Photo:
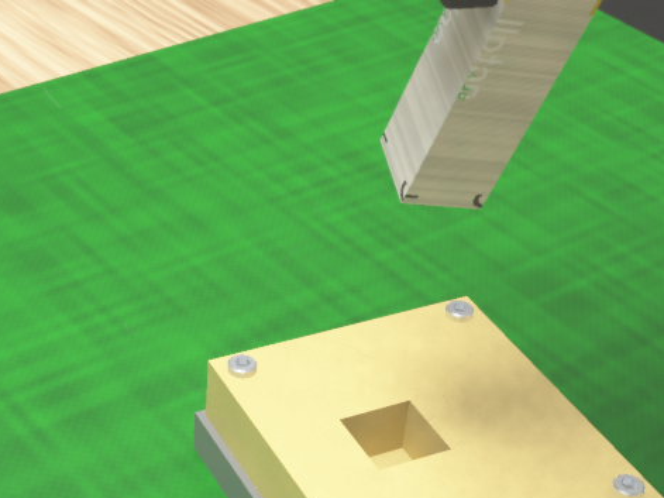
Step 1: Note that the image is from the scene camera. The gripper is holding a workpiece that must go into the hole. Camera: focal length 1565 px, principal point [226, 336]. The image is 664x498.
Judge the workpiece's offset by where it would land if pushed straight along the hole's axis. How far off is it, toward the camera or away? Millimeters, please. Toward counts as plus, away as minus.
+0.9 mm
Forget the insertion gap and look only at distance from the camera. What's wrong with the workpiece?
Too close to the camera.
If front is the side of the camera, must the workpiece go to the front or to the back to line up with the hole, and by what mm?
To the back, 0.9 mm.
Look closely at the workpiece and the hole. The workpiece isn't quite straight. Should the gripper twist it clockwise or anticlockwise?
anticlockwise
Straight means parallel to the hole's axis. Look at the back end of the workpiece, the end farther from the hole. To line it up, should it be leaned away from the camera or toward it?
Away
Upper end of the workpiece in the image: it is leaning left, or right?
right
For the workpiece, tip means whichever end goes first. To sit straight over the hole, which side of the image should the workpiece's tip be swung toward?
Right
